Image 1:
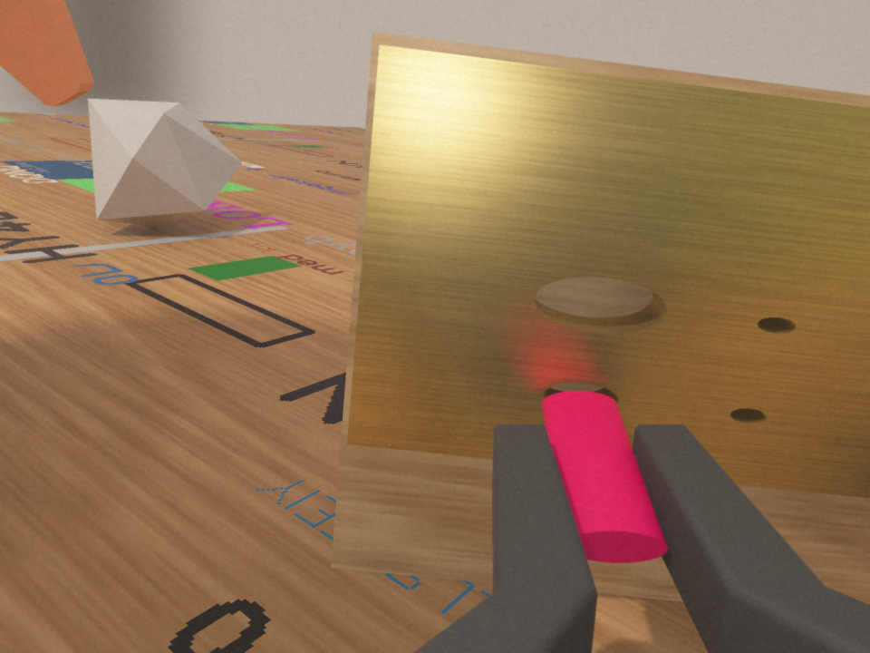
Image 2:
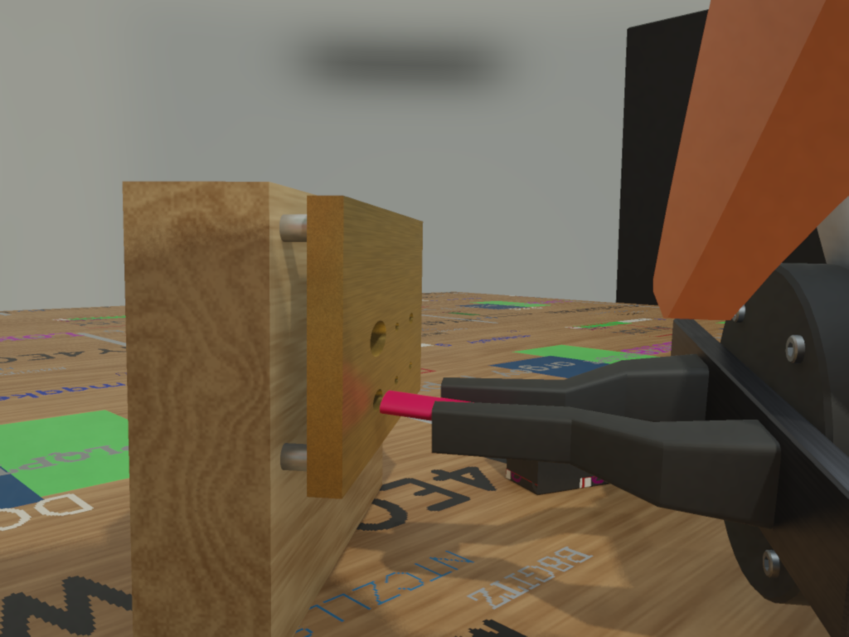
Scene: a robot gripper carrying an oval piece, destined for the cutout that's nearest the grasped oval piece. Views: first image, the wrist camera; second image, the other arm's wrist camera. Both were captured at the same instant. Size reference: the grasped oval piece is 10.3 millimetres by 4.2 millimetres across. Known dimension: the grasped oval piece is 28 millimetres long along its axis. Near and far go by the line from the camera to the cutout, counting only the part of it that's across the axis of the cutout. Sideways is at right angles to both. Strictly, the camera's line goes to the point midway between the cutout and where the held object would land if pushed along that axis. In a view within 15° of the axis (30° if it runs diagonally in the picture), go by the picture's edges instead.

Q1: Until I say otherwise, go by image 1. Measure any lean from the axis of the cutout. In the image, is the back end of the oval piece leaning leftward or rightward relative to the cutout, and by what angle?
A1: Leftward, 5°
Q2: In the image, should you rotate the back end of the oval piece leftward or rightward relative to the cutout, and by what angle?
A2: Rightward, 5°
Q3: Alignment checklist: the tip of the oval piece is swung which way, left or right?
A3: right
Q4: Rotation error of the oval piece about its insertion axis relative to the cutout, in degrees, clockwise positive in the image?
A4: -7
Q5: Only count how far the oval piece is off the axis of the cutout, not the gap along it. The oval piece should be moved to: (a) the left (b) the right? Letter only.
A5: b
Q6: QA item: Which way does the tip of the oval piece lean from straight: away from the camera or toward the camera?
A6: The tip leans 3° toward the camera.
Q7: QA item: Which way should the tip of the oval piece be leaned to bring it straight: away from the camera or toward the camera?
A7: The tip should be leaned 3° away from the camera.
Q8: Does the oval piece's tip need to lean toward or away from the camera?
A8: It needs to lean away from the camera.
